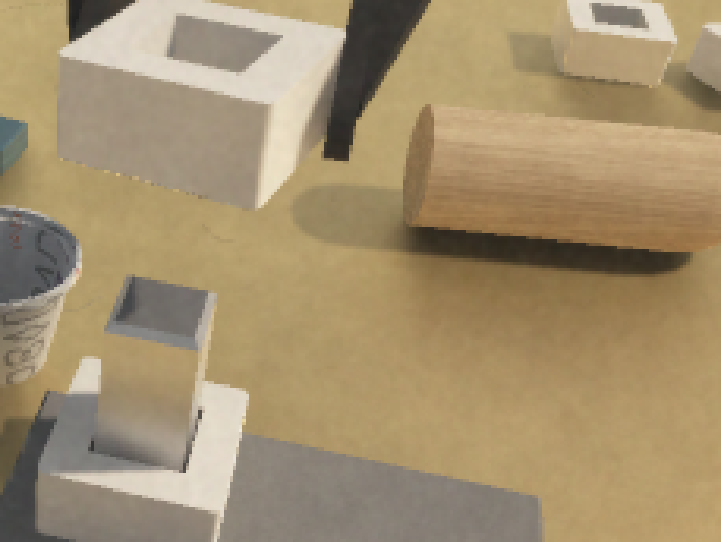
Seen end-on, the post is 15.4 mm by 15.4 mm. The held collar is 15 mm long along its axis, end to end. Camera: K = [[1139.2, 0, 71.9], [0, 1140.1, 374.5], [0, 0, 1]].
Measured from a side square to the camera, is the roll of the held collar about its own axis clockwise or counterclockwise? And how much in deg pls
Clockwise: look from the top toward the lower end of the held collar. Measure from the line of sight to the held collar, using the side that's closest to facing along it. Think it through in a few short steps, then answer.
Across its lower end, its midline runs from (102, 118) to (297, 168)
Square to the camera, that would run from (91, 133) to (303, 151)
So it's rolled about 21° clockwise
Final answer: Clockwise, 21 degrees

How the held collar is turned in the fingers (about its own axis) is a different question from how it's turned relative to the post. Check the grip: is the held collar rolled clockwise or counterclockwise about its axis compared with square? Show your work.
Across its lower end, its midline runs from (102, 118) to (297, 168)
Square in the fingers, that would run from (93, 128) to (303, 157)
So it's rolled about 14° clockwise
Final answer: Clockwise

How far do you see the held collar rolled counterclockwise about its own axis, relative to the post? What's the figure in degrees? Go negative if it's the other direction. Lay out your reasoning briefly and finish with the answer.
Across its lower end, its midline runs from (102, 118) to (297, 168)
Matched to the post, that would run from (93, 128) to (303, 157)
So it's rolled about 14° clockwise
Final answer: -14

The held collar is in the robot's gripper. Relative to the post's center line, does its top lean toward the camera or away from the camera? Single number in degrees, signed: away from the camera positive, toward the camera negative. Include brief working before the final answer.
If it were straight, the held collar would be seen about 61° from end-on
It's seen about 65° from end-on
Its top leans 65 - 61 = 4° away from the camera, so its lower end points toward the camera
Final answer: 4

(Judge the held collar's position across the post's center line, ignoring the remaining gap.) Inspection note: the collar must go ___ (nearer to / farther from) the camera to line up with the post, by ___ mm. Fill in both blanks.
Nearer to, 6.4 mm
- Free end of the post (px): (162, 306)
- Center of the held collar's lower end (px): (196, 142)
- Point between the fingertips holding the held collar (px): (201, 128)
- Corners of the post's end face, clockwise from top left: (132, 276), (209, 291), (194, 338), (114, 321)
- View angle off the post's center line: 53 degrees
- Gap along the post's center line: 25.9 mm
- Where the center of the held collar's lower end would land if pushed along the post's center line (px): (177, 284)
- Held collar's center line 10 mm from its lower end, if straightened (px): (205, 80)
